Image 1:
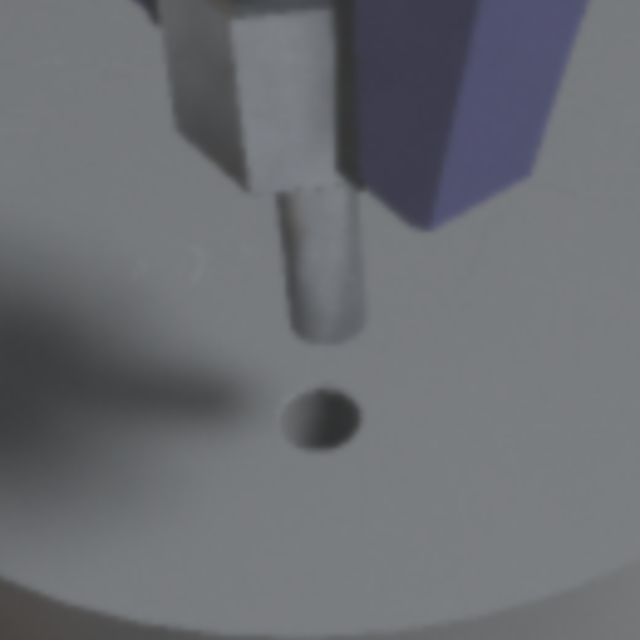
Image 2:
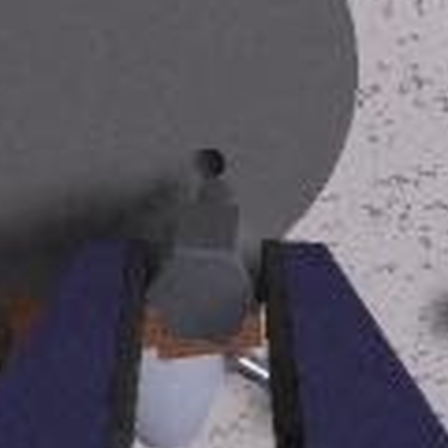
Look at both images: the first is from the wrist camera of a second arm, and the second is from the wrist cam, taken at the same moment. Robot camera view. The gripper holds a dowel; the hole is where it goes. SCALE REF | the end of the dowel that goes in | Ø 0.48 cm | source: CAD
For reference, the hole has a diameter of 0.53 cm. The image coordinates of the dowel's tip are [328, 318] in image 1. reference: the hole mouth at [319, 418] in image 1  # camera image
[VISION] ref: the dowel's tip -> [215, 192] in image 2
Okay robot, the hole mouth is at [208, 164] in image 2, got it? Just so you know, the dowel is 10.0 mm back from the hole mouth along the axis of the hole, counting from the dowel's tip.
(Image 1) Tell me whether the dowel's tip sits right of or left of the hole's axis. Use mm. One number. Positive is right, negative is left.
1.1

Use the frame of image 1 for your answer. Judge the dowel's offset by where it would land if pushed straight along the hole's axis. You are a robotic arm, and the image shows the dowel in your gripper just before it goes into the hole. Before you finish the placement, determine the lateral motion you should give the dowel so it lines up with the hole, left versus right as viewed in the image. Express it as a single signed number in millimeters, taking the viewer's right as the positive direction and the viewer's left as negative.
-1.1 mm

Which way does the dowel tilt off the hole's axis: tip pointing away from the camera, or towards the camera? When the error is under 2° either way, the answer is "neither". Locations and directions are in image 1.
towards
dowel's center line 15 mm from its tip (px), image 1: [310, 128]
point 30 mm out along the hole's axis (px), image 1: [290, 70]
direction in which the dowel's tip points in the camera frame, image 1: [0.00, 0.55, 0.83]
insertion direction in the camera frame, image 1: [-0.03, 0.50, 0.87]
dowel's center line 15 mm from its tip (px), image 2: [208, 244]
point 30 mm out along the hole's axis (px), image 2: [208, 272]
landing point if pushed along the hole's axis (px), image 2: [214, 160]
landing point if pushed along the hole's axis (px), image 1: [336, 422]

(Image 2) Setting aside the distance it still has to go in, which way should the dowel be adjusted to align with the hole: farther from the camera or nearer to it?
Farther

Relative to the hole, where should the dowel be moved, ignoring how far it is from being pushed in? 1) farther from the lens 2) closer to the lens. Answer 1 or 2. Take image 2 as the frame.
1
